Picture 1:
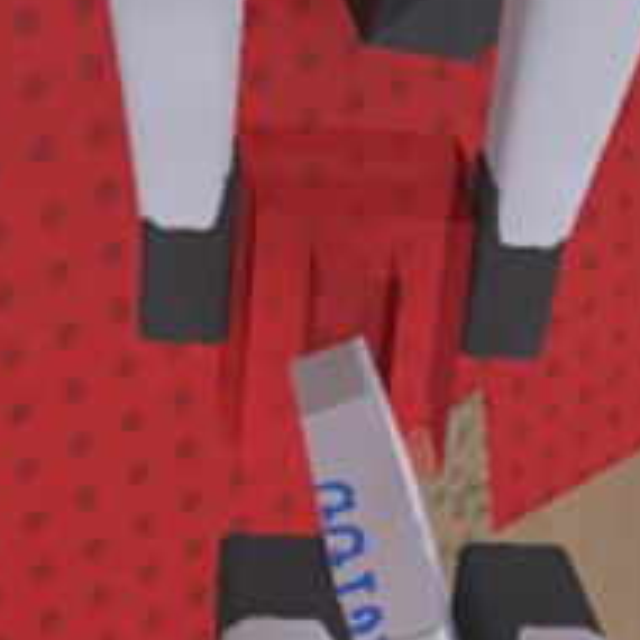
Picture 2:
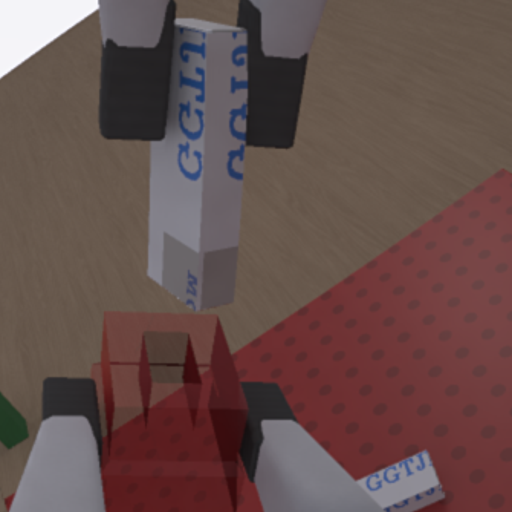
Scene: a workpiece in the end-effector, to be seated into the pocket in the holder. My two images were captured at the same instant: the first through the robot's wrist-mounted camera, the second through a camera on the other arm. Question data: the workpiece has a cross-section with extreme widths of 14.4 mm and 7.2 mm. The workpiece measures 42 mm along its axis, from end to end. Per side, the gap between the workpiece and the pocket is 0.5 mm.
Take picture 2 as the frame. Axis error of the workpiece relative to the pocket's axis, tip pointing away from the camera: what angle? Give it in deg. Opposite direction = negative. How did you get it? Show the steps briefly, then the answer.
If it were straight, the workpiece would be seen about 62° from end-on
It's seen about 65° from end-on
Its tail end leans 65 - 62 = 3° away from the camera, so its tip points towards the camera
Answer: -3

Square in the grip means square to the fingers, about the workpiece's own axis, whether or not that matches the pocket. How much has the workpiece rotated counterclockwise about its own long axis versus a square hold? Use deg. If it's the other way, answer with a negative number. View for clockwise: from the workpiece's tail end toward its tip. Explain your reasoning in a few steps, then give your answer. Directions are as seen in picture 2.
Across its tip, its midline runs from (170, 294) to (207, 285)
Square in the fingers, that would run from (167, 290) to (211, 289)
So it's rolled about 24° counterclockwise
Answer: +24

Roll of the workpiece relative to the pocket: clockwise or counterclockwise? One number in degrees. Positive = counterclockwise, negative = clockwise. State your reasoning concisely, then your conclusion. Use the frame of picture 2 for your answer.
Across its tip, its midline runs from (170, 294) to (207, 285)
Matched to the pocket, that would run from (167, 290) to (211, 289)
So it's rolled about 24° counterclockwise
Answer: +24

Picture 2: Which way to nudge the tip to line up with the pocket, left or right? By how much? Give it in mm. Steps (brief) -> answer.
Tip at (189, 290), pocket at (171, 356)
Gap along the axis ≈ 12.6 mm
Pushed straight in, it lands at (180, 355)
Its miss has a component of 8.8 px right
Scale that way ≈ 5.94 px/mm
Offset = 8.8 / 5.94 = 1.5 mm
Answer: Left, 1.5 mm

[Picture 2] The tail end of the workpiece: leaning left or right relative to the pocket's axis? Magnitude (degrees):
Left, 4 degrees

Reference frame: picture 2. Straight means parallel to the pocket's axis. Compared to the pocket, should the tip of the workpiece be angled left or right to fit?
Left.
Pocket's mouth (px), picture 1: (353, 349)
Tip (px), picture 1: (349, 410)
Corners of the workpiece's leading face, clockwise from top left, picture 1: (288, 361), (362, 335), (408, 458), (337, 482)
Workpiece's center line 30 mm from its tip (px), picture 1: (400, 612)
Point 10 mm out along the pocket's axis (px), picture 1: (363, 396)
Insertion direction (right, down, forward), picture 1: [0.05, -0.51, 0.86]
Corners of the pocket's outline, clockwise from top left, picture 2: (143, 331), (188, 332), (202, 383), (152, 382)
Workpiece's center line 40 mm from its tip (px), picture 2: (198, 36)
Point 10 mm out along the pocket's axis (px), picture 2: (178, 304)
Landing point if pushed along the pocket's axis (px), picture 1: (338, 351)
